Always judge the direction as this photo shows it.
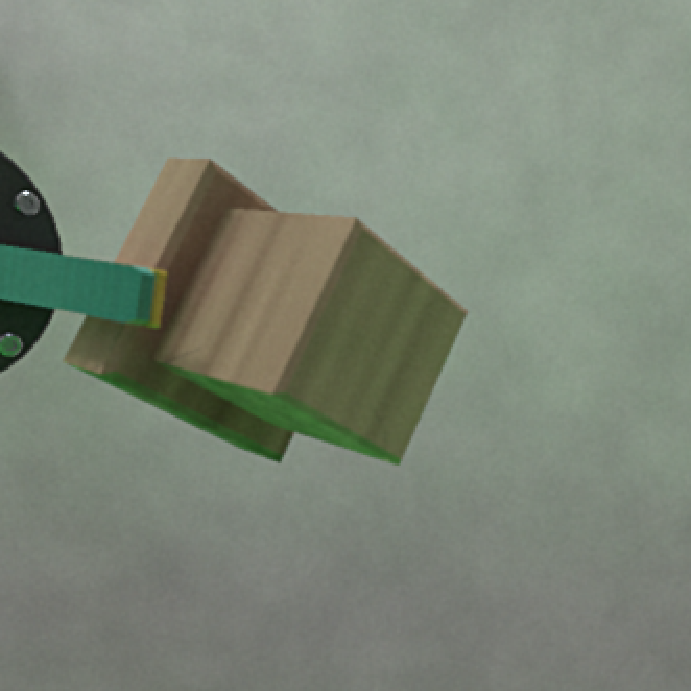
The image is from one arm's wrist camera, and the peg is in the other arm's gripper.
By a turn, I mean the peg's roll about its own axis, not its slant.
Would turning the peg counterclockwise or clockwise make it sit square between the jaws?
counterclockwise

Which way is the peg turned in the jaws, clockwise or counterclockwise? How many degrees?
20° clockwise
